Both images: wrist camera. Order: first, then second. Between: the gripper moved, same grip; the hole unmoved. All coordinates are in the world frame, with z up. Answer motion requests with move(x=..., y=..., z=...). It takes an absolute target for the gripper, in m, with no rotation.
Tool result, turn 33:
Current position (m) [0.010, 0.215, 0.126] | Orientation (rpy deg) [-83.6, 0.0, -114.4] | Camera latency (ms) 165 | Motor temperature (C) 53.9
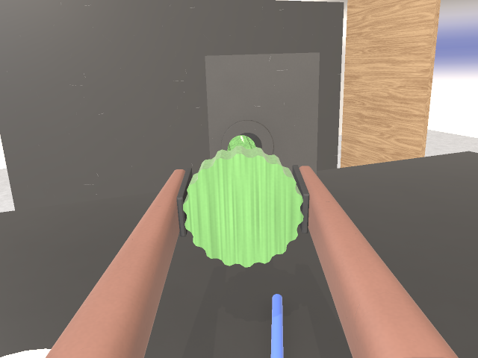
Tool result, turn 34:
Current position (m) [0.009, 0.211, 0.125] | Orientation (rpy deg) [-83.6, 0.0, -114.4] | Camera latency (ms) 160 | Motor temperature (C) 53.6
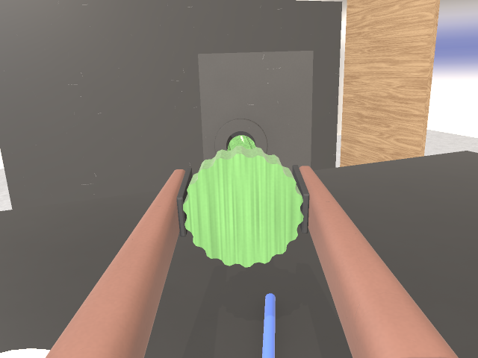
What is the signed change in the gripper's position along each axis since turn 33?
[-0.001, -0.004, -0.001]
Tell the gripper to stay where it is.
move(x=0.009, y=0.211, z=0.125)
